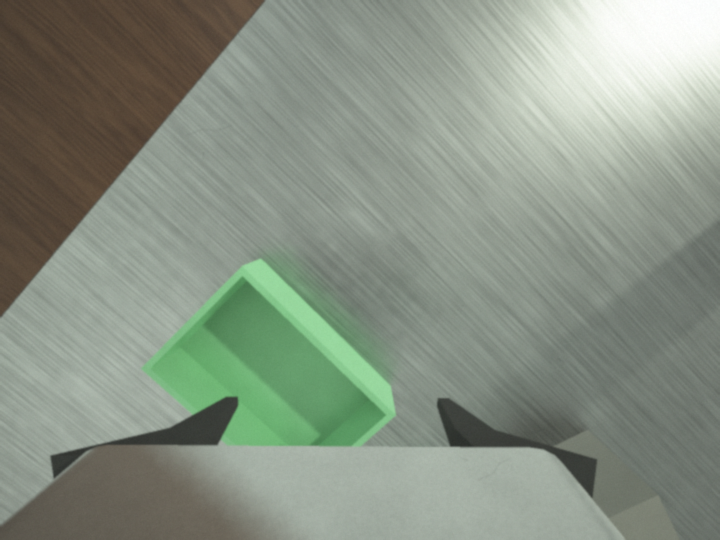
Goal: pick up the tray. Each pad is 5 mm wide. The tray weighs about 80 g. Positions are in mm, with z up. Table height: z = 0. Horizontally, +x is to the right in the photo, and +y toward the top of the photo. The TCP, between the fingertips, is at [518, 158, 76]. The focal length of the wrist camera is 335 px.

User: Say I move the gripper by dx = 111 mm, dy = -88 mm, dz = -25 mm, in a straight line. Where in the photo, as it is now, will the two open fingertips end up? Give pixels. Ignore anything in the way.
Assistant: [451, 518] and [612, 519]

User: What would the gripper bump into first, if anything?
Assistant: The plastic cube
